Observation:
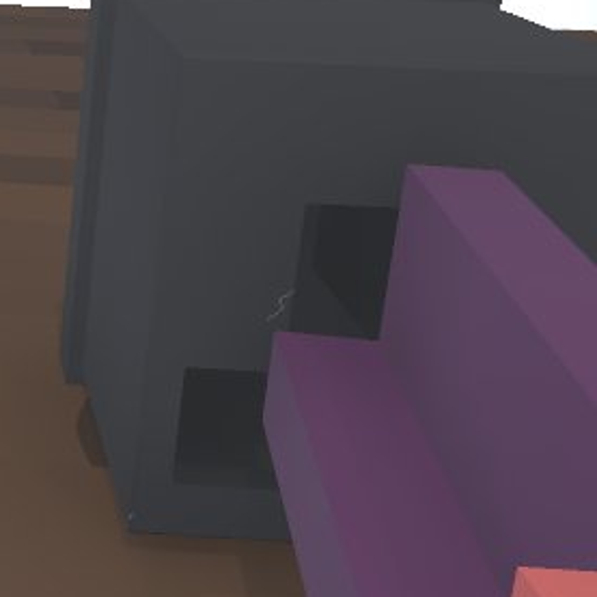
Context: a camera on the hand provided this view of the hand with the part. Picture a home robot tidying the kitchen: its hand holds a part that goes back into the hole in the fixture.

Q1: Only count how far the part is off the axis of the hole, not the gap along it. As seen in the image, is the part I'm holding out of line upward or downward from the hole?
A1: upward
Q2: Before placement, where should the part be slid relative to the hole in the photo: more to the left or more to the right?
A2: It should be slid more to the left.
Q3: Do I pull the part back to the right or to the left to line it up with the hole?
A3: left
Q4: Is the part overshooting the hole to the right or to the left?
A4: right
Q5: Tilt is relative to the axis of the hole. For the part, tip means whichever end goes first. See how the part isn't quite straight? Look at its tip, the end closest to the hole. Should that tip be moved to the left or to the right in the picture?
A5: Left
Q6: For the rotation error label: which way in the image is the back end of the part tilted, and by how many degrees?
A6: Left, 7°
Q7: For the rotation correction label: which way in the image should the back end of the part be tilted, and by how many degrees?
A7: Right, 7°
